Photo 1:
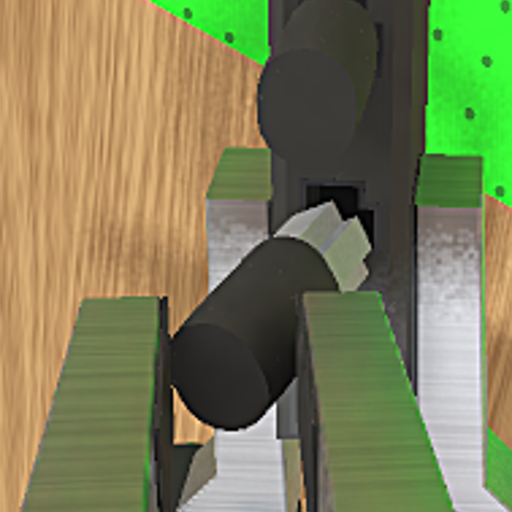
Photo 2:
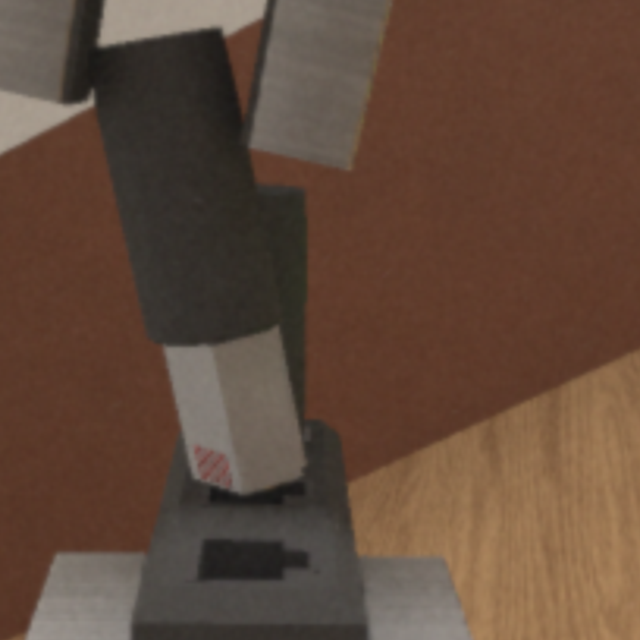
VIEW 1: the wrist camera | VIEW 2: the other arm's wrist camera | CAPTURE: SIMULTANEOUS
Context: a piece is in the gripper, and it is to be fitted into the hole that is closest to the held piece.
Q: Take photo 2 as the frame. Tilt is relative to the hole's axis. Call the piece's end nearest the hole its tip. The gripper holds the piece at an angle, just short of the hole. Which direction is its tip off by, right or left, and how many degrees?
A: Right, 12 degrees
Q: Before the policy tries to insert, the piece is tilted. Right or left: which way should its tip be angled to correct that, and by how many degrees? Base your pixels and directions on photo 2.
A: Left, 12 degrees
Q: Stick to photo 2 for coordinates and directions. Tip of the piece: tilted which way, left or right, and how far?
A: 12° to the right
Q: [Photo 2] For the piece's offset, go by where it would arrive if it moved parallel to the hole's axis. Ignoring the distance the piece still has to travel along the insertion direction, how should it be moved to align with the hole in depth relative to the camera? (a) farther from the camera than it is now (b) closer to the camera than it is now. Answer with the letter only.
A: a
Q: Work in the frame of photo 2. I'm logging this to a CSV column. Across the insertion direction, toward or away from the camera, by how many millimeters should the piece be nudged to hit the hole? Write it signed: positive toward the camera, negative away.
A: -2.0
